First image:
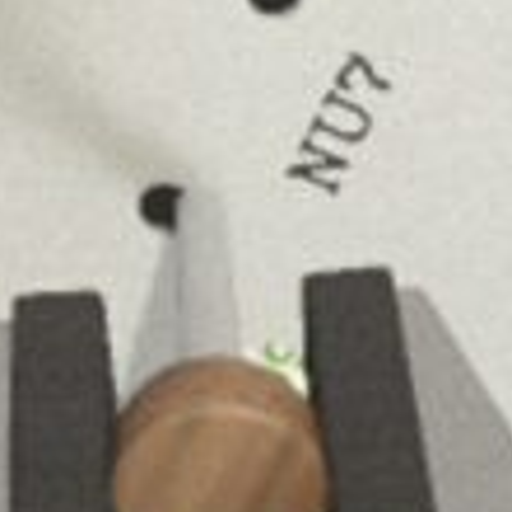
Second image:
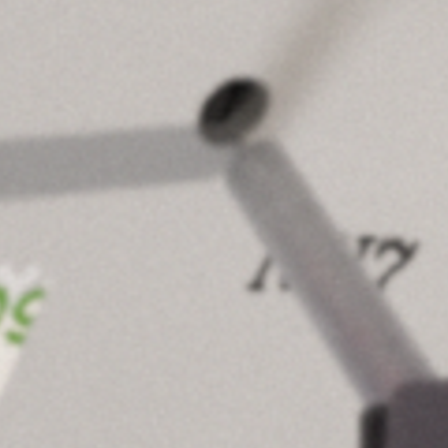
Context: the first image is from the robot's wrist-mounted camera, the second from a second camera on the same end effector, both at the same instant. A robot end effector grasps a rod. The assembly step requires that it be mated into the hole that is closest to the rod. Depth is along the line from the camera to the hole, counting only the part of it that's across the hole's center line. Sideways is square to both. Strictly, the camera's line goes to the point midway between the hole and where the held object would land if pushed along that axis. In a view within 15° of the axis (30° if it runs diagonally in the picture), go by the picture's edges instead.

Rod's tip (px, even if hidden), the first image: [201, 209]
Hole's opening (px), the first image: [163, 210]
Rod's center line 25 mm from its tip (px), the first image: [208, 323]
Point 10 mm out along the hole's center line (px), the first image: [165, 252]
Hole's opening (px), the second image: [233, 111]
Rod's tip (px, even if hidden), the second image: [253, 165]
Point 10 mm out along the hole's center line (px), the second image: [301, 215]
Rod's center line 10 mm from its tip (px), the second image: [323, 271]
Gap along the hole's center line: 1.6 mm
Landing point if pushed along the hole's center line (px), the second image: [242, 148]
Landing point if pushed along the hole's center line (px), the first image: [201, 202]
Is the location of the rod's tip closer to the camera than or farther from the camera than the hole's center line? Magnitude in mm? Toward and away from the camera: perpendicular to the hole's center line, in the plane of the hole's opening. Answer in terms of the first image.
0.5 mm closer
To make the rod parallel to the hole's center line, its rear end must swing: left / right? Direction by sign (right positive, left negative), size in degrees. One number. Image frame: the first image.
1
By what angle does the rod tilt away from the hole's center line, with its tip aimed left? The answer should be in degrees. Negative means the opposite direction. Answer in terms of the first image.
-1
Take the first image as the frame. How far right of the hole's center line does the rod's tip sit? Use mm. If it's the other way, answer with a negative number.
3.1
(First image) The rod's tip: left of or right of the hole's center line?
Right
